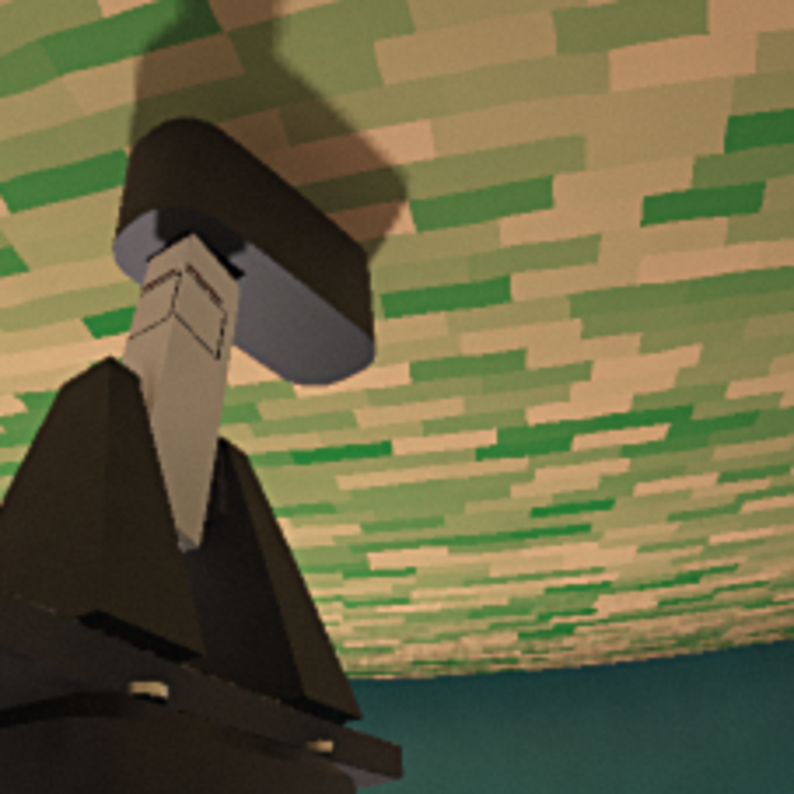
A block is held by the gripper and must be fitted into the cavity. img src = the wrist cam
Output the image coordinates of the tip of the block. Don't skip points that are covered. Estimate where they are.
(196, 271)
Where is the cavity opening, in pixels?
(196, 266)
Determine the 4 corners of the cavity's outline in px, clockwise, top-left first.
(144, 260), (187, 230), (247, 273), (204, 300)
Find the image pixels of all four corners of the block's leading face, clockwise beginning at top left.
(157, 258), (193, 236), (234, 283), (198, 303)
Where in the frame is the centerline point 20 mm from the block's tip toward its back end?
(181, 337)
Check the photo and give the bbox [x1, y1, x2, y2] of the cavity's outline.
[144, 230, 247, 300]
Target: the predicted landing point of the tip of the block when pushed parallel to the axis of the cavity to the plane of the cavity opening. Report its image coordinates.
(197, 258)
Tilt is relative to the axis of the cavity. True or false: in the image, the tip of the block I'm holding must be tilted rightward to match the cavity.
False
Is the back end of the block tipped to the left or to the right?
left
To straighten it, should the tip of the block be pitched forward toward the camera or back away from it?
The tip should be pitched forward toward the camera.
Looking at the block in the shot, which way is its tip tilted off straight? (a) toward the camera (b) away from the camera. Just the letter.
b
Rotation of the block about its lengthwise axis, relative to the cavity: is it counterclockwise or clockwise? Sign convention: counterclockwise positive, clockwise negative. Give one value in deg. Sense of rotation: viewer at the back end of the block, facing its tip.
-7
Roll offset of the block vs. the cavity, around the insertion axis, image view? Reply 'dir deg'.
cw 7
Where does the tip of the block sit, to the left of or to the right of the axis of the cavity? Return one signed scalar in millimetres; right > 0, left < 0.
+0.1
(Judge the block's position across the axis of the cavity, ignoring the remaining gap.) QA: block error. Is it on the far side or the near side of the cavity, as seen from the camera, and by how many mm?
Near side, 2.6 mm
